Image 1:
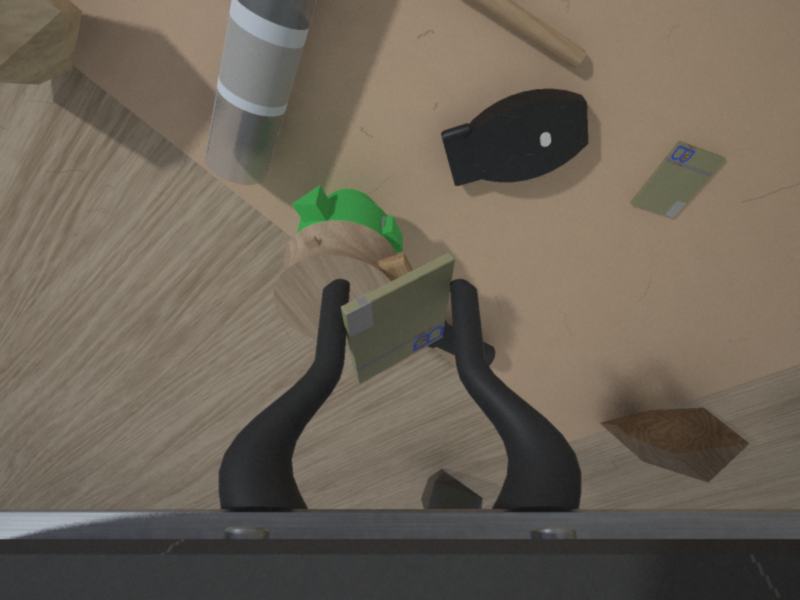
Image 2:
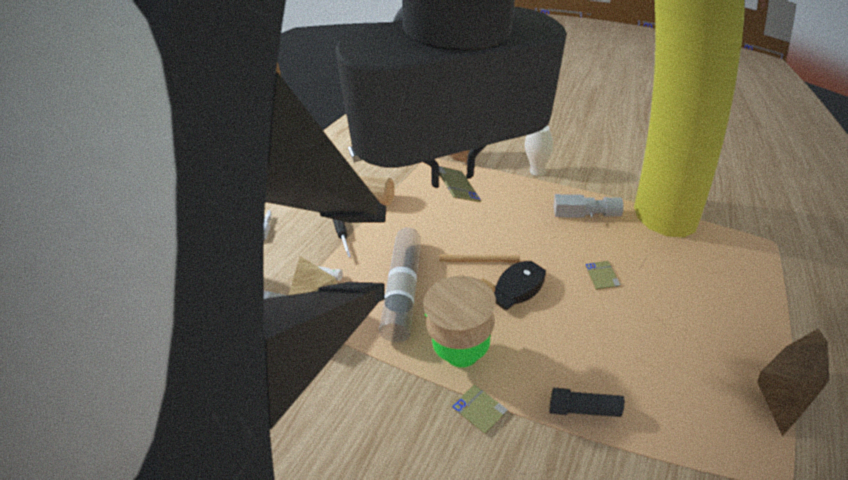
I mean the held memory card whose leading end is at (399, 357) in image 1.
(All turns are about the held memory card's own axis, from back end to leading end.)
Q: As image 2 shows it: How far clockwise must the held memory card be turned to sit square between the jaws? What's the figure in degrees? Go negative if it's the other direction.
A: -32
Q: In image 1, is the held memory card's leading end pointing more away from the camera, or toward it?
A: Away
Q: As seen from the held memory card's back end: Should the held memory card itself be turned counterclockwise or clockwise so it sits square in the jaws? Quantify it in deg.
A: Clockwise, 32°
